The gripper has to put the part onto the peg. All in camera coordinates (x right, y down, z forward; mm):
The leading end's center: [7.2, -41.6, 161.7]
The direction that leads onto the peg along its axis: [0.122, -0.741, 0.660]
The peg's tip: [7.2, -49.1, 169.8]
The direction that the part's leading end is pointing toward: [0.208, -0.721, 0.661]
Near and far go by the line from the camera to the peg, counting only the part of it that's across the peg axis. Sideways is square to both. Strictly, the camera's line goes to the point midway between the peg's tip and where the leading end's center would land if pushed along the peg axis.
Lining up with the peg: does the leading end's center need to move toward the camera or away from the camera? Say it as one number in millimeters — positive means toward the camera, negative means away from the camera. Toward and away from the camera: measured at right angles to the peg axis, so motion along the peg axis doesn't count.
-1.2
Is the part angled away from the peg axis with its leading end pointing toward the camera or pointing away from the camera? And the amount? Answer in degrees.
0°
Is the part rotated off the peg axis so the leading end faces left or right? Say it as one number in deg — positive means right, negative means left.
5
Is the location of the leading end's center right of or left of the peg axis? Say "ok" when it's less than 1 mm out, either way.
Right
